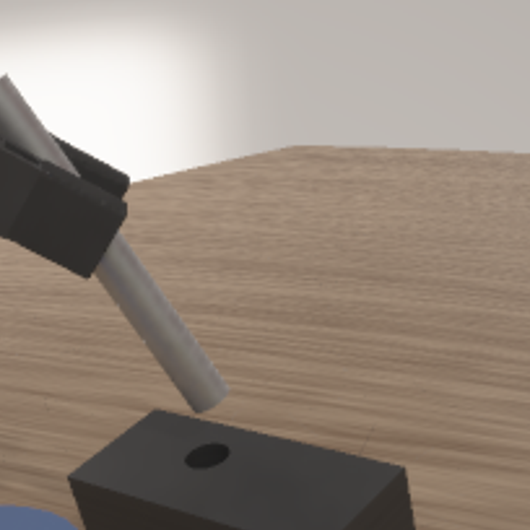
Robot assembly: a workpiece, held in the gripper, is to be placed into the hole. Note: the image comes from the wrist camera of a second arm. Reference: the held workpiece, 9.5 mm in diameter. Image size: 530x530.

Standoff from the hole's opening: 12.1 mm
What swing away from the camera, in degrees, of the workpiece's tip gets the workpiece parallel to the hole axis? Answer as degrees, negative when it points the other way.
4.8
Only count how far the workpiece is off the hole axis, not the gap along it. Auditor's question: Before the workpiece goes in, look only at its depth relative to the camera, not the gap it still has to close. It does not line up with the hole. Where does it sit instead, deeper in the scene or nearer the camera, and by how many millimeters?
Deeper in the scene, 2.7 mm
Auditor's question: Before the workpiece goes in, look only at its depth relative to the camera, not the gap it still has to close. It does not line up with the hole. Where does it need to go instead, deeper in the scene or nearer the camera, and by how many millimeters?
Nearer the camera, 2.7 mm
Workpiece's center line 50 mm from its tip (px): (79, 214)
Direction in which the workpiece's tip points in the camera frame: [0.54, 0.71, 0.44]
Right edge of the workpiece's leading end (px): (229, 387)
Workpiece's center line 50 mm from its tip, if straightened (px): (154, 186)
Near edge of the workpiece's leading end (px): (213, 407)
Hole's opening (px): (207, 456)
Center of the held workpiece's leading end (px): (211, 399)
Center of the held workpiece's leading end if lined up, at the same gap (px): (194, 409)
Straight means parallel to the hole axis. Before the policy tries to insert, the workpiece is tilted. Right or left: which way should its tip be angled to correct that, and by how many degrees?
Left, 18.9 degrees
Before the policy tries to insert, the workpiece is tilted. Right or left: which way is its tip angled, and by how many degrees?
Right, 18.9 degrees
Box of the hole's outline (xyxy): [184, 443, 229, 469]
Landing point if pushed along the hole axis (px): (223, 445)
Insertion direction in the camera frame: [0.23, 0.80, 0.55]
